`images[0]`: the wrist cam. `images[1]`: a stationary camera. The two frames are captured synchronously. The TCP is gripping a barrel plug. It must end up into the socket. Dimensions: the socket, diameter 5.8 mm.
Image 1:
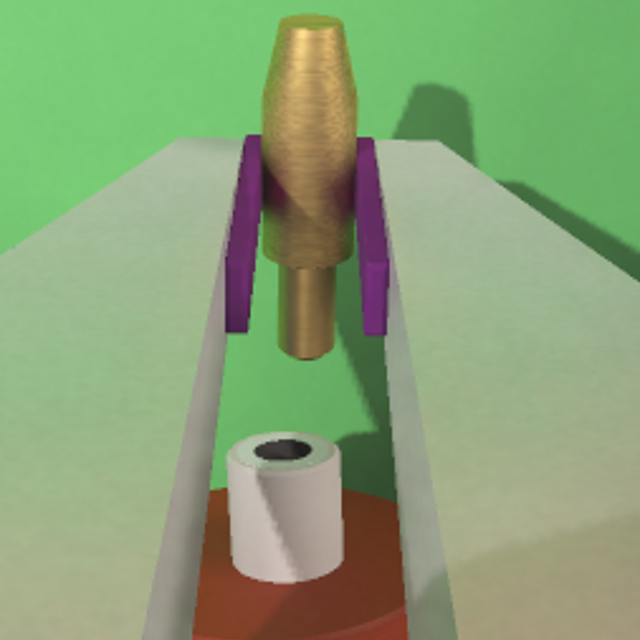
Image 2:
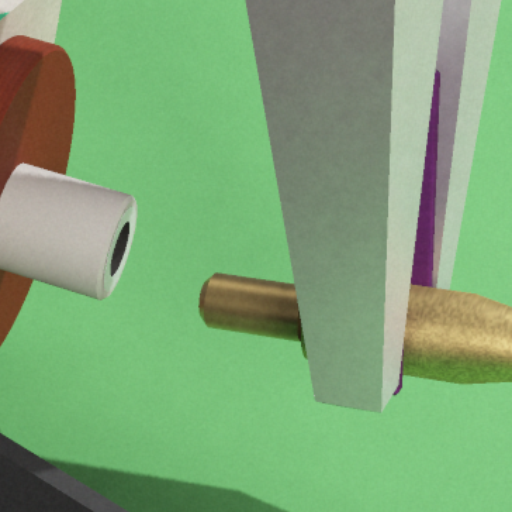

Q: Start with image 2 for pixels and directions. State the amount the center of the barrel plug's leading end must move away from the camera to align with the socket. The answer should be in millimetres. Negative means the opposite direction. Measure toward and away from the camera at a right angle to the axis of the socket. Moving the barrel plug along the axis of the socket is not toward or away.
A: 1.7
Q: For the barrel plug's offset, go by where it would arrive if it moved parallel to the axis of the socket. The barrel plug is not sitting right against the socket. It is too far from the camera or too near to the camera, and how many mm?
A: Too near to the camera, by 1.7 mm.
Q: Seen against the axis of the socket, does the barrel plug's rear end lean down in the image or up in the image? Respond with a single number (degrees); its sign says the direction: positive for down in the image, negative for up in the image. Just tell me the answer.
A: -8
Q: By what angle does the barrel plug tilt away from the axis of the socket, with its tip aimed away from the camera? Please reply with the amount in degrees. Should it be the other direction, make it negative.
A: 8
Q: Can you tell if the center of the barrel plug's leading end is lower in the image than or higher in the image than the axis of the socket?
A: Lower
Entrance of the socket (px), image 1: [283, 450]
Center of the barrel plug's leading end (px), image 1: [305, 351]
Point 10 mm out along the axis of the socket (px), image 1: [278, 355]
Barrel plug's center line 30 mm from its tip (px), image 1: [310, 53]
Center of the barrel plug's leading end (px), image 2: [205, 298]
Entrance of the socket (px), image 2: [119, 248]
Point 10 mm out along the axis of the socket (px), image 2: [214, 277]
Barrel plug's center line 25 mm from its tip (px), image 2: [459, 337]
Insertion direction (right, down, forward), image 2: [-0.91, -0.28, 0.32]
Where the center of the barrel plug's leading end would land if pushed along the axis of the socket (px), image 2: [109, 269]
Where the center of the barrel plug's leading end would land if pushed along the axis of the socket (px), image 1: [309, 445]
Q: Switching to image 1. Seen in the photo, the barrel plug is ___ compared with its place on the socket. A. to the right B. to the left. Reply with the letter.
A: A
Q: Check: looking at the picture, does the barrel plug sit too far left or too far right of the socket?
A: Too far right
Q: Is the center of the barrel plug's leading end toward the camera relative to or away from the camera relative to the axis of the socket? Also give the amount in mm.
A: Away, 1.1 mm
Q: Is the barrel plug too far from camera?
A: Yes
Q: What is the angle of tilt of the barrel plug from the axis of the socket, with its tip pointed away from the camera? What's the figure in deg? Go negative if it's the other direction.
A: 11
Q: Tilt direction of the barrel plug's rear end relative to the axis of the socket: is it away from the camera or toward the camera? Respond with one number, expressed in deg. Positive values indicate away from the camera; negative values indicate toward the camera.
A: -11
